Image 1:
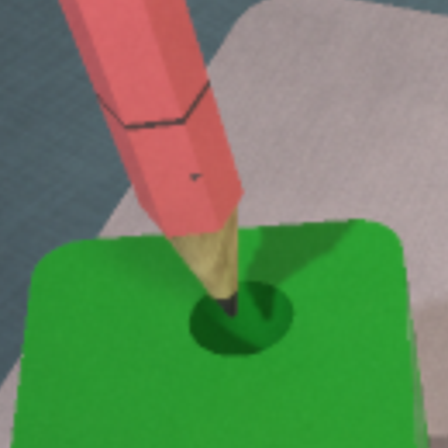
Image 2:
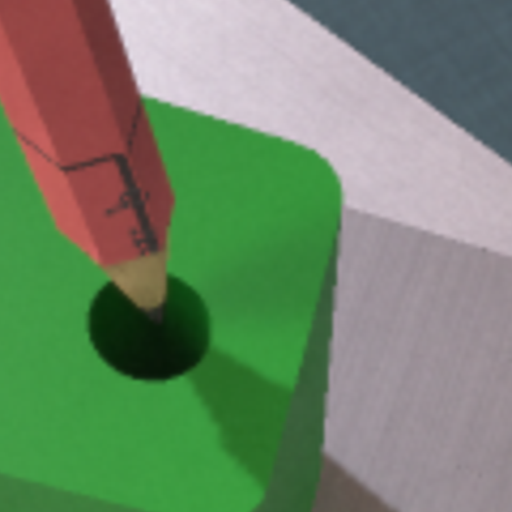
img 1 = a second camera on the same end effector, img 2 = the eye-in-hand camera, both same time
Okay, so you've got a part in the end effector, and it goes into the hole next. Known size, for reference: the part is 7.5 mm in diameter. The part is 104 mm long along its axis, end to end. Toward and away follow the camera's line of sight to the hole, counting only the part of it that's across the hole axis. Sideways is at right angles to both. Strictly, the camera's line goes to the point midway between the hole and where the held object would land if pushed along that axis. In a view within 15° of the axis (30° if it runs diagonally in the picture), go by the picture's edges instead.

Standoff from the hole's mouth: 0.2 mm
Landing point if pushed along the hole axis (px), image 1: (232, 315)
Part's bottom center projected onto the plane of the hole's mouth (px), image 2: (157, 318)
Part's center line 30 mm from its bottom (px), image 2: (66, 83)
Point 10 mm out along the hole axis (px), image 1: (219, 230)
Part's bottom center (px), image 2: (157, 317)
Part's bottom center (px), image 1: (232, 313)
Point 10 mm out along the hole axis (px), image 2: (142, 268)

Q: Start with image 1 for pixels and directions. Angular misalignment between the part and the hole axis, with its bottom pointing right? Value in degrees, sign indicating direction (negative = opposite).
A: 3

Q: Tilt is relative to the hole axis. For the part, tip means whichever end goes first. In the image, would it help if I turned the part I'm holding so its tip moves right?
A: No

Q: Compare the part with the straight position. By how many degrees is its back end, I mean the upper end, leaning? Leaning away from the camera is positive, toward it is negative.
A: -7°
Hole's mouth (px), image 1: (241, 318)
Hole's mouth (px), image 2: (150, 325)
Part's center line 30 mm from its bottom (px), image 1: (141, 55)

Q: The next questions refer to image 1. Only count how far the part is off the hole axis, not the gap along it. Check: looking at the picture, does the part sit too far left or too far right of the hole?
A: Too far left

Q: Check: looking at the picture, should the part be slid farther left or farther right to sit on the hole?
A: Farther right

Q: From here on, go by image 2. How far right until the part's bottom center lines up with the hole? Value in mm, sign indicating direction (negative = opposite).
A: -0.6
